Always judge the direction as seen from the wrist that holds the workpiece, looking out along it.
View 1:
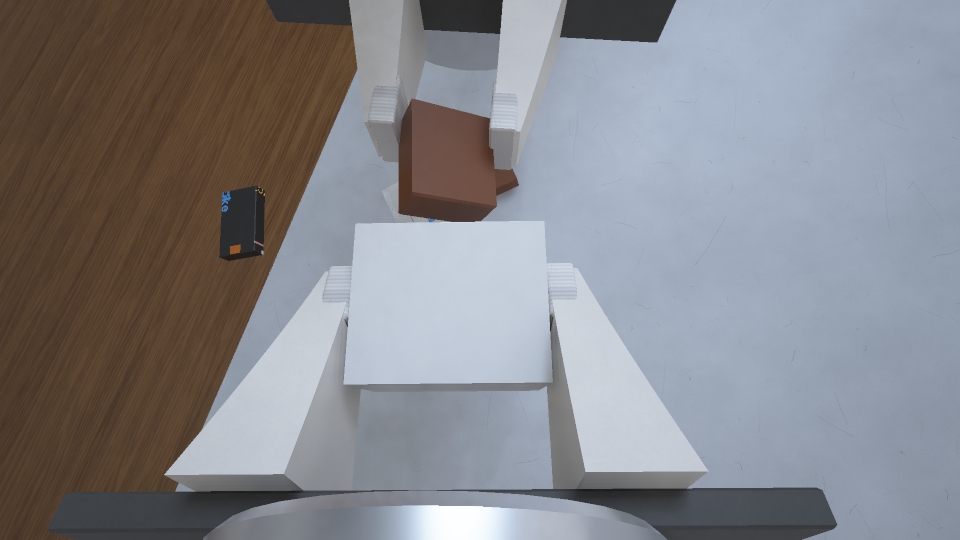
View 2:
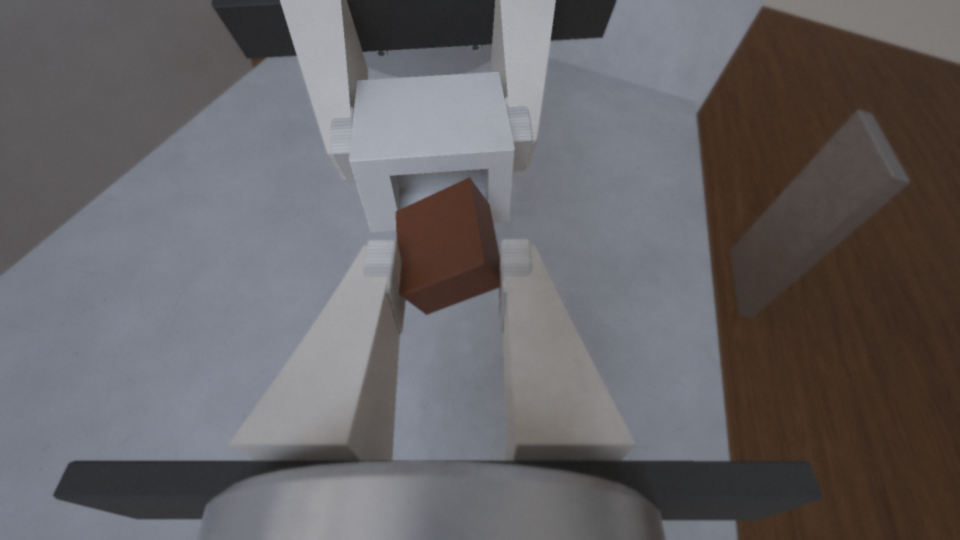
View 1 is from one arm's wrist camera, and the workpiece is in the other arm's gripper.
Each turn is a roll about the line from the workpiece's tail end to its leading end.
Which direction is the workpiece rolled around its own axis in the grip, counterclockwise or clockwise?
Counterclockwise
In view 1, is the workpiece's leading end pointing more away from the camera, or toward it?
Toward
